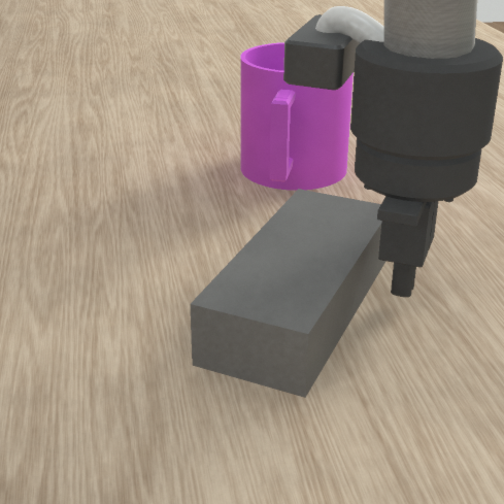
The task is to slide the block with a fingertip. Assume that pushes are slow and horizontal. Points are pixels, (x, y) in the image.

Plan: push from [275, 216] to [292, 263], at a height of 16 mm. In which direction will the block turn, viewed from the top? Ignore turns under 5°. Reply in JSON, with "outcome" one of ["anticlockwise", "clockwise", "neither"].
{"outcome": "clockwise"}
